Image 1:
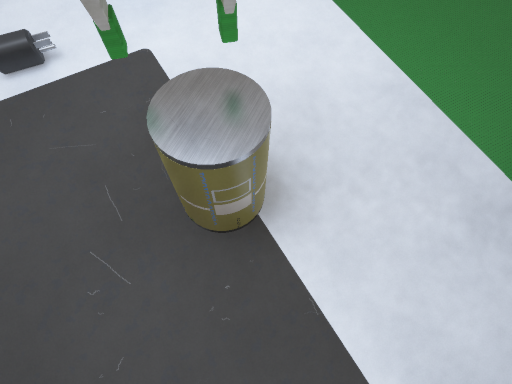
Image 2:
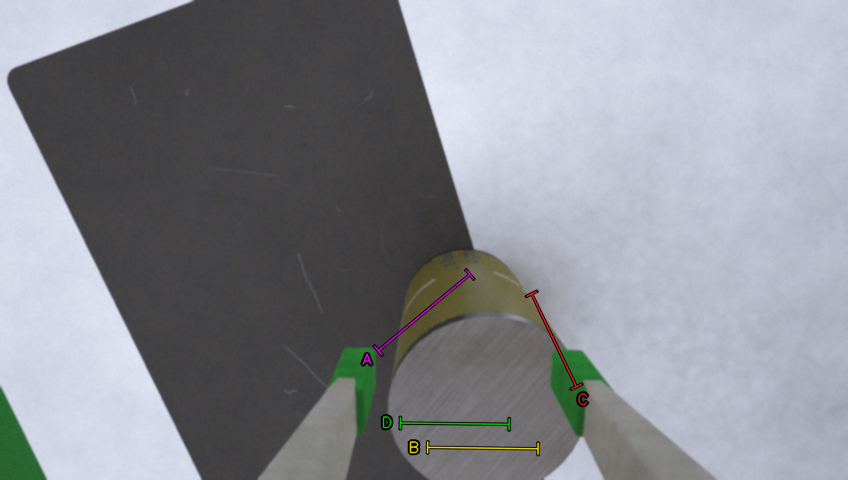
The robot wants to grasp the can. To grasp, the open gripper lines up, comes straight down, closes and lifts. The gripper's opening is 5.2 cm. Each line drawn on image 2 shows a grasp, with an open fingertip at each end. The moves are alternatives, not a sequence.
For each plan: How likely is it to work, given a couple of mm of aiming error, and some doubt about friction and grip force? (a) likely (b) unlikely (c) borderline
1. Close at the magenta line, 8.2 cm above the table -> b
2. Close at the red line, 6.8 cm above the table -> b
